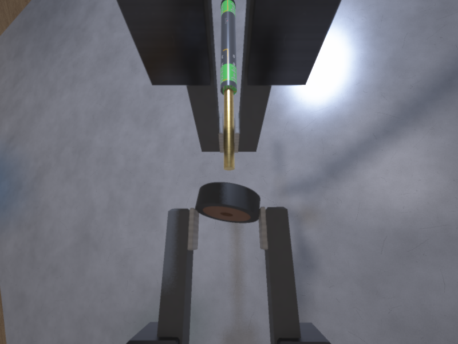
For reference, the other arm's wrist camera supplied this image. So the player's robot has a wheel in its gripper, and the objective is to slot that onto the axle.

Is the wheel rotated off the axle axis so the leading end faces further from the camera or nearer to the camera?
Further

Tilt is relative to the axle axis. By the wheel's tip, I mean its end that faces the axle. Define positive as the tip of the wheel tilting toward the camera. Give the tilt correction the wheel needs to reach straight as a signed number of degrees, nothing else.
9
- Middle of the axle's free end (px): (229, 168)
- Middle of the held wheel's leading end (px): (229, 194)
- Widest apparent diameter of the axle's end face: 11 px
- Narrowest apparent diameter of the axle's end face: 3 px
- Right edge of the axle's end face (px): (234, 168)
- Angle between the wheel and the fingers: 12°
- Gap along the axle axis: 15 mm
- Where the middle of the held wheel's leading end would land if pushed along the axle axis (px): (229, 168)
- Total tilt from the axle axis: 13°
